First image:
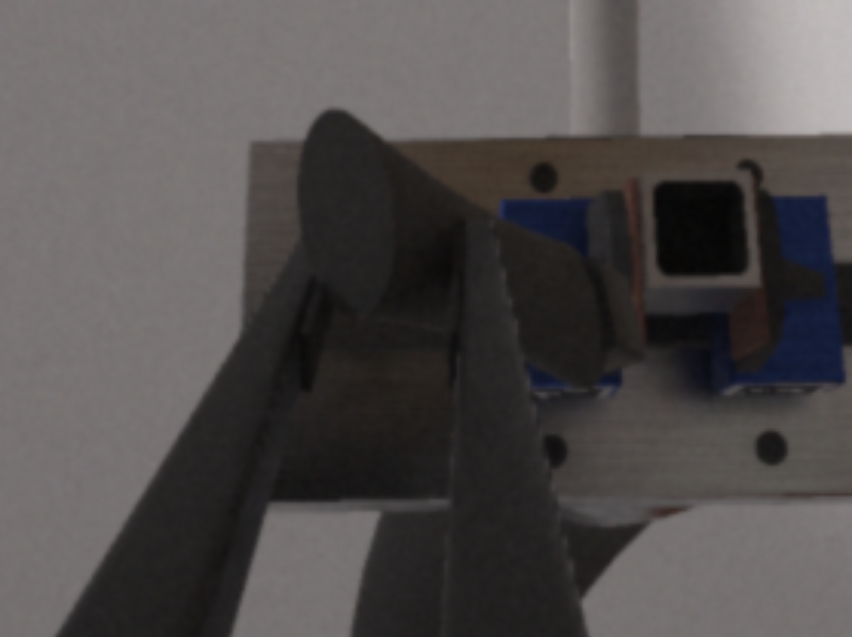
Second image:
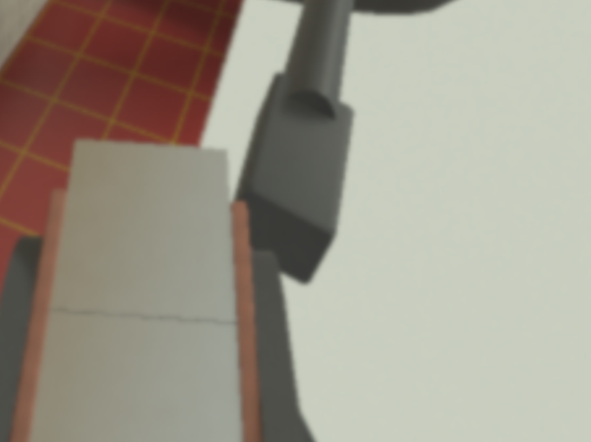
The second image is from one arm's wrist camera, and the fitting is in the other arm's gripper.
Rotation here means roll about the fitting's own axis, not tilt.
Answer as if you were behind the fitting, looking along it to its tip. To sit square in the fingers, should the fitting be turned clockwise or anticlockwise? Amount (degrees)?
clockwise, 11.1 deg
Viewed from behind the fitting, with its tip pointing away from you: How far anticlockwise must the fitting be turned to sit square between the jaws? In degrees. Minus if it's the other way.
-11.1
